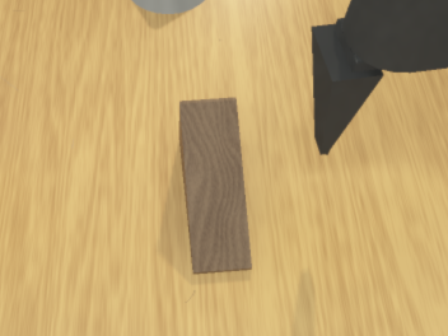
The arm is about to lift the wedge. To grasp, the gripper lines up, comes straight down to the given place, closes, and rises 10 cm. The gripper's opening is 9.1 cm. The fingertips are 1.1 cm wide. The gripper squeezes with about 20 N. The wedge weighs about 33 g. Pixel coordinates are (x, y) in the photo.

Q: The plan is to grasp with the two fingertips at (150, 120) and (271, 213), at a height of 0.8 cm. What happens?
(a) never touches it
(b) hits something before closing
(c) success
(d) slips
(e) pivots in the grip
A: c
